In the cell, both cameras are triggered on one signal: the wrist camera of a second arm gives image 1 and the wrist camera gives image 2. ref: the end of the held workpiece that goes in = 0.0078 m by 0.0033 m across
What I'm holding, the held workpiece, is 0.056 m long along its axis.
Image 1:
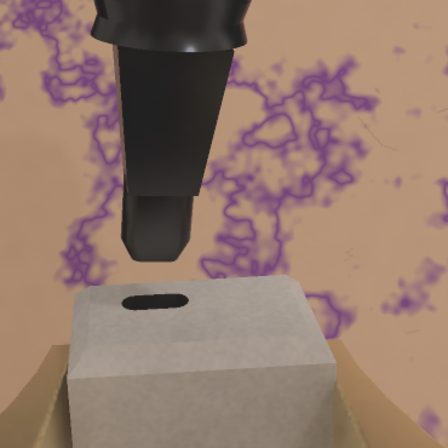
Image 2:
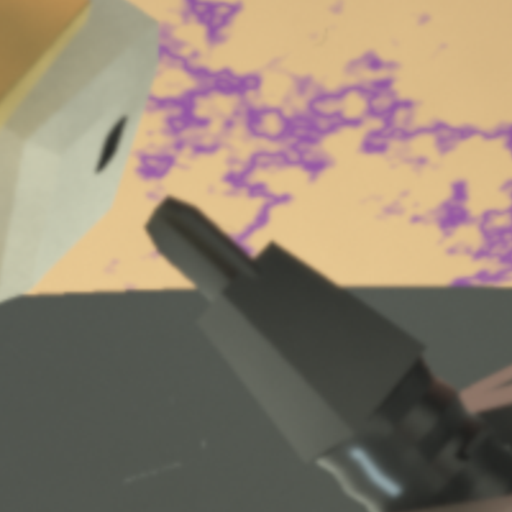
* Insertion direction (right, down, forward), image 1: [0.04, 0.95, 0.31]
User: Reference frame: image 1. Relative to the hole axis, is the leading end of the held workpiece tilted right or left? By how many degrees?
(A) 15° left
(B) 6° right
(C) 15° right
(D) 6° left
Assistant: D
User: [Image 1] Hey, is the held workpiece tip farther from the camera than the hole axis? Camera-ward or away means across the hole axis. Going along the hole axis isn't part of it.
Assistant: No
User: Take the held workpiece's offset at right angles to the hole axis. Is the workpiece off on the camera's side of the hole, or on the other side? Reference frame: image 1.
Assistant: the camera's side
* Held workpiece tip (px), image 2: (156, 211)
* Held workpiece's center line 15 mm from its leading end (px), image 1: (162, 131)
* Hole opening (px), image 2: (111, 145)
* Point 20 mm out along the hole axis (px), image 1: (148, 141)
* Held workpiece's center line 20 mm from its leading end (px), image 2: (323, 366)
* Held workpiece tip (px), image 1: (154, 257)
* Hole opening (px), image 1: (155, 301)
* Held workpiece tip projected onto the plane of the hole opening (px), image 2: (91, 163)
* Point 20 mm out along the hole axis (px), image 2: (288, 279)
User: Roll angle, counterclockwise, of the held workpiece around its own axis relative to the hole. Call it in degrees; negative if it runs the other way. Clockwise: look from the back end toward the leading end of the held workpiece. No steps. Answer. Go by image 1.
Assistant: 3
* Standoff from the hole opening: 0.72 cm
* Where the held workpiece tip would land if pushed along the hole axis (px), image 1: (156, 314)
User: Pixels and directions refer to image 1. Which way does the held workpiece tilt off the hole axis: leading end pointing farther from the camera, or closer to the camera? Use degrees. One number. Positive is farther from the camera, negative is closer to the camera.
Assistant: 2
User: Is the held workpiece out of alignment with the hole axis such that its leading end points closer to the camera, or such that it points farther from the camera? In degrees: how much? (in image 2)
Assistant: 3° closer
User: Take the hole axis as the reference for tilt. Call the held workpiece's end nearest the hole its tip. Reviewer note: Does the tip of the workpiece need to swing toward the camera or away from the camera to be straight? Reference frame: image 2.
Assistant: The tip needs to swing 3° away from the camera.
